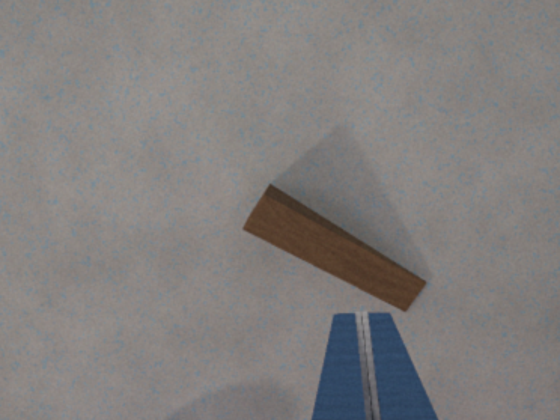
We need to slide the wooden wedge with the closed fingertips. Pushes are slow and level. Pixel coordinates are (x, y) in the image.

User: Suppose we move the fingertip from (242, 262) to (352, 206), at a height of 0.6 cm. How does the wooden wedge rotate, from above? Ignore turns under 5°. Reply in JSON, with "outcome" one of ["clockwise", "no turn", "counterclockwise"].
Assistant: {"outcome": "clockwise"}
